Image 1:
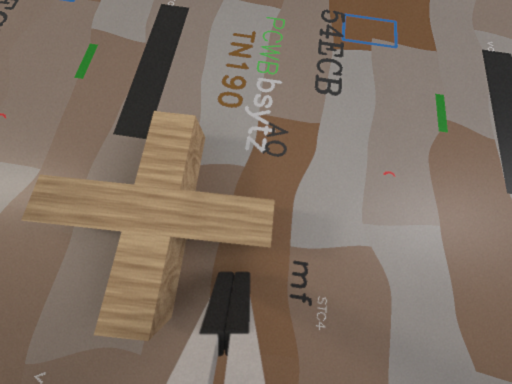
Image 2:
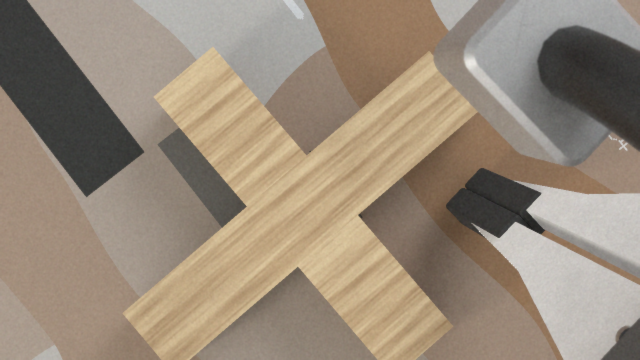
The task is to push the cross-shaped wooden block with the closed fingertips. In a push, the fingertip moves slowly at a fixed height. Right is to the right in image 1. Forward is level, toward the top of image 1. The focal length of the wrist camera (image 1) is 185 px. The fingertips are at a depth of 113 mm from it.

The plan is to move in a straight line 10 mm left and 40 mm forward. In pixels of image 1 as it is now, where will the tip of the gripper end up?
(220, 214)

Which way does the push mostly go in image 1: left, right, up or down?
up

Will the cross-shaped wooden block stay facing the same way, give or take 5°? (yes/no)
no

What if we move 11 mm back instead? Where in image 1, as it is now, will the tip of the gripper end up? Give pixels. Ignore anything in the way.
(233, 299)

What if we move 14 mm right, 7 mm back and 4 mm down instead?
(256, 291)
